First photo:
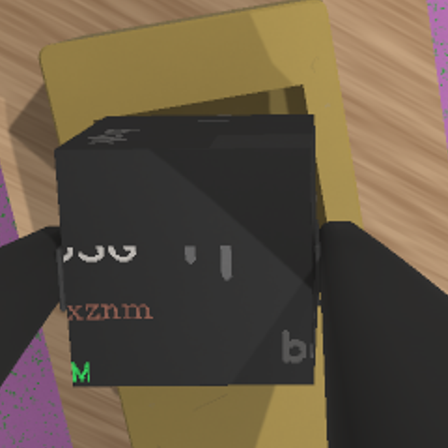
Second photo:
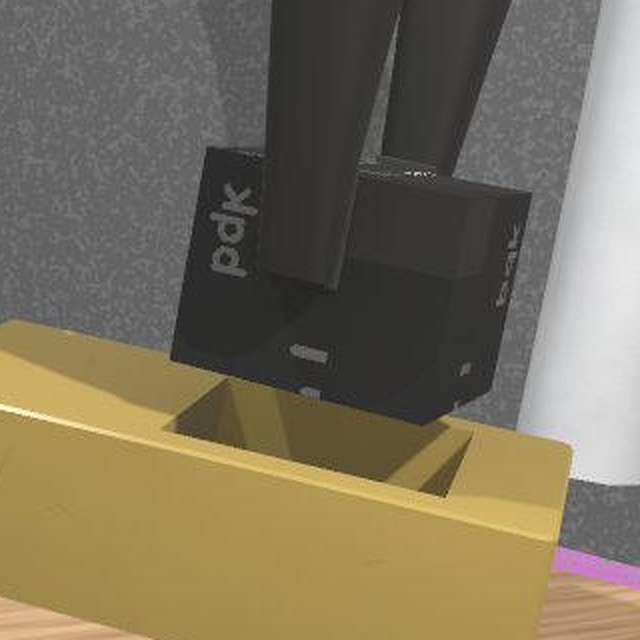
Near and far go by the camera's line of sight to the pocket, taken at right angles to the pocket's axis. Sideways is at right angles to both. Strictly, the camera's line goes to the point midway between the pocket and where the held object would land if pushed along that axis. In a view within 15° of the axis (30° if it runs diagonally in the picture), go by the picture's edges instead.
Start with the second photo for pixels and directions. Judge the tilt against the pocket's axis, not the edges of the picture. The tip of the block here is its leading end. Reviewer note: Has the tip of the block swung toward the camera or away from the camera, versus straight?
The tip has swung 2° toward the camera.

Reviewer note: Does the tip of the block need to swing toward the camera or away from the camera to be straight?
The tip needs to swing 2° away from the camera.

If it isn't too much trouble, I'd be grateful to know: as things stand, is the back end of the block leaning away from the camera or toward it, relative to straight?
Away
